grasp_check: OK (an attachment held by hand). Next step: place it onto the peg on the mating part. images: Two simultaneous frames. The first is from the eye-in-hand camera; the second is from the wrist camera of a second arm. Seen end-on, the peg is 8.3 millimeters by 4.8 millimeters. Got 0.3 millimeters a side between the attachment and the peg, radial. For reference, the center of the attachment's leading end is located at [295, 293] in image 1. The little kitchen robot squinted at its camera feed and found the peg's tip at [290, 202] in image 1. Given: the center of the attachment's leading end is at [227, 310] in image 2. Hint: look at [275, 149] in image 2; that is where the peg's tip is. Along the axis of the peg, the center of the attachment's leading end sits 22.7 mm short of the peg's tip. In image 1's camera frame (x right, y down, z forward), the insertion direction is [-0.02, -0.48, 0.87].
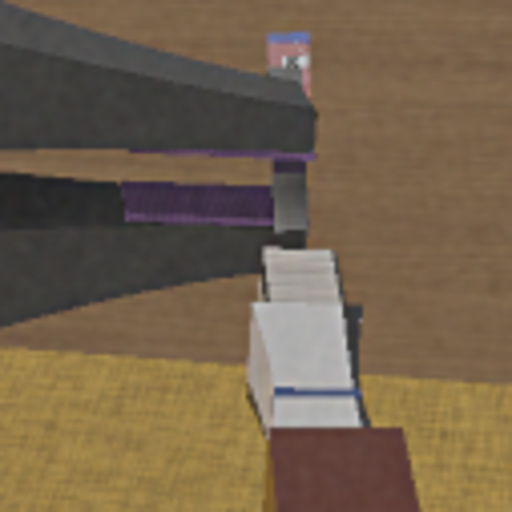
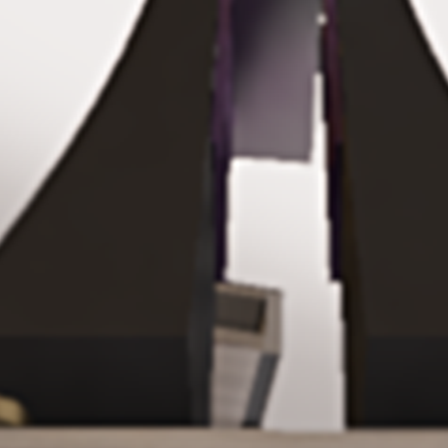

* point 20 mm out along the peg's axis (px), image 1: [291, 248]
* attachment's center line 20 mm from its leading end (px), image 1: [307, 381]
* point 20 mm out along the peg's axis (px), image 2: [272, 298]
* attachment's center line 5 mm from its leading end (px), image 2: [219, 341]
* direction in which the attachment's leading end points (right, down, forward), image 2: [0.19, -0.86, -0.47]
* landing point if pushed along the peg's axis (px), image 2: [227, 142]
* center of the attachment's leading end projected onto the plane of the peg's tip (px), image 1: [294, 237]

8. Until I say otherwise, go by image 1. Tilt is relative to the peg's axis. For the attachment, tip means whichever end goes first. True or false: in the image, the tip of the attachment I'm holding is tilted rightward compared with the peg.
False

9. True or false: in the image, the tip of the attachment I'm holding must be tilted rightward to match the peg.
True

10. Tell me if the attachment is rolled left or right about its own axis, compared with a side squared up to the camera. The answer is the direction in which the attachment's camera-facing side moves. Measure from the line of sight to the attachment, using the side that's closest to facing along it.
right

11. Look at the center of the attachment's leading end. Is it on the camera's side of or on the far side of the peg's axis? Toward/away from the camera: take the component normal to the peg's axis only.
far side

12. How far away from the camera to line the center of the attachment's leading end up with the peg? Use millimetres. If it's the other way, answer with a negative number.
-5

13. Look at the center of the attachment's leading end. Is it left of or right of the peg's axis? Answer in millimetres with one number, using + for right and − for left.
1

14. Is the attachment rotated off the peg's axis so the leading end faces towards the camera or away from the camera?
towards

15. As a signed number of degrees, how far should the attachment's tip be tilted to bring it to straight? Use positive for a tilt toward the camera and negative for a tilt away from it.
-10°

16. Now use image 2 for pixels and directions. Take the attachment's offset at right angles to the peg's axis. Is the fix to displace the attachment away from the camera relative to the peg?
No

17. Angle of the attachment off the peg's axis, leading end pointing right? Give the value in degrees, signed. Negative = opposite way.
10
